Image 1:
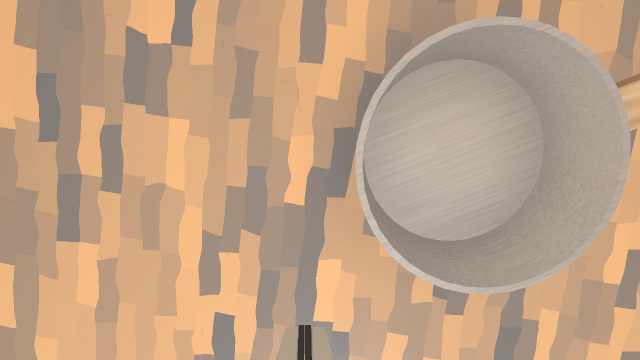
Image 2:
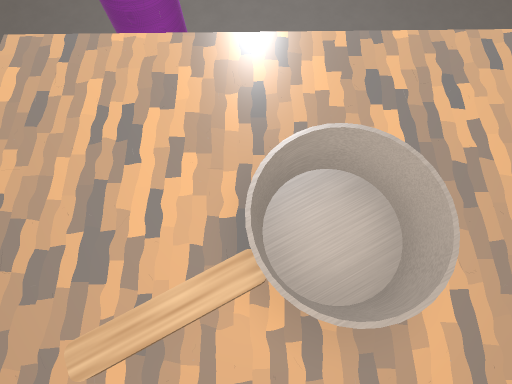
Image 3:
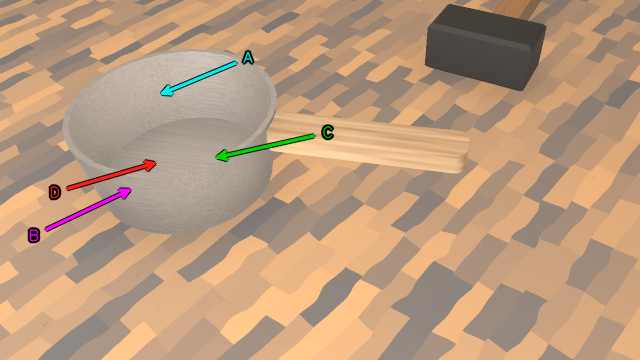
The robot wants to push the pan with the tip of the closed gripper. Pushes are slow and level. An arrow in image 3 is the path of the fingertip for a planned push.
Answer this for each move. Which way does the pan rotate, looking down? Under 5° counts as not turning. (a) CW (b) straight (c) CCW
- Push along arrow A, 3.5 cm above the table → c
